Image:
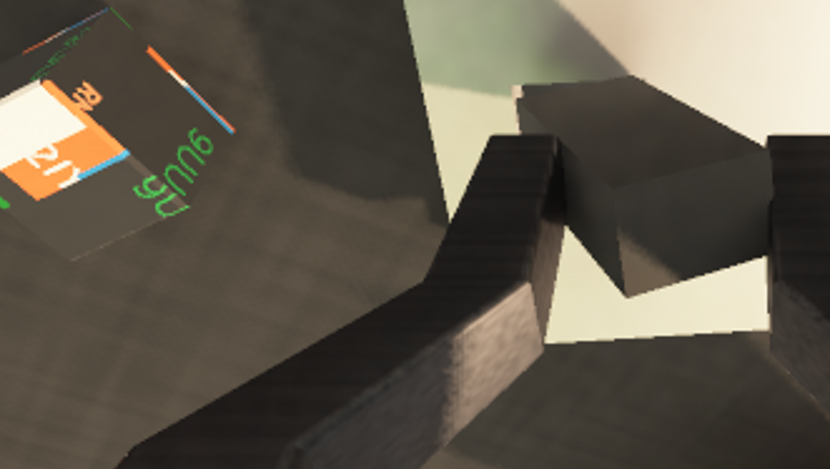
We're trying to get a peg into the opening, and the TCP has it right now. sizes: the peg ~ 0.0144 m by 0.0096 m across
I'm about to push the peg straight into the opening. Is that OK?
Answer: Not yet. Swing the peg's tail end 17.2° to the left and 25.9° further from the camera, pivoting on its tip. Move the peg 3 mm further from the camera. Then guide it straight in.
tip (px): [580, 125]
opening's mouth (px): [582, 119]
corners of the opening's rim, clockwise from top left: [510, 85], [645, 78], [650, 152], [521, 159]
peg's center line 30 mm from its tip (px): [673, 200]
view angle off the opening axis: 38.1°
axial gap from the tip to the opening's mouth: 4 mm
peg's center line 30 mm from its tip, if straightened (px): [562, 328]
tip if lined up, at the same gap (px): [580, 142]
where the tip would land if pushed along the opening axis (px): [582, 102]
